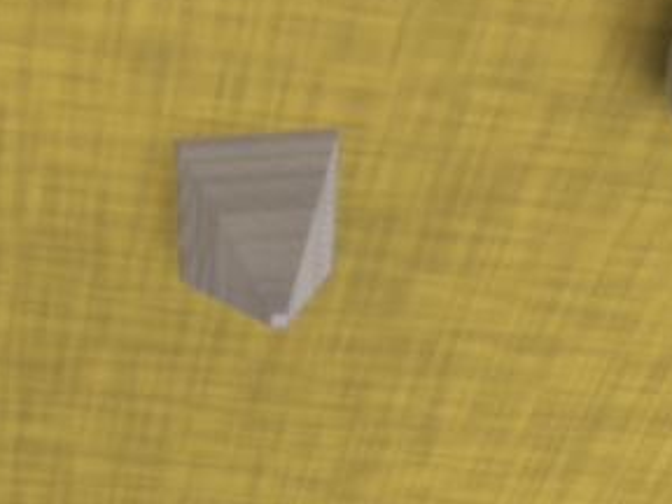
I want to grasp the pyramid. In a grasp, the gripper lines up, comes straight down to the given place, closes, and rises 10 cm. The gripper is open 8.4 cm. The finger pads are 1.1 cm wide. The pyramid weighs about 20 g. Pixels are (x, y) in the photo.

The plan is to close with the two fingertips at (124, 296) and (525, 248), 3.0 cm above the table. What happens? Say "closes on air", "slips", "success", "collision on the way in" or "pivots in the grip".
success
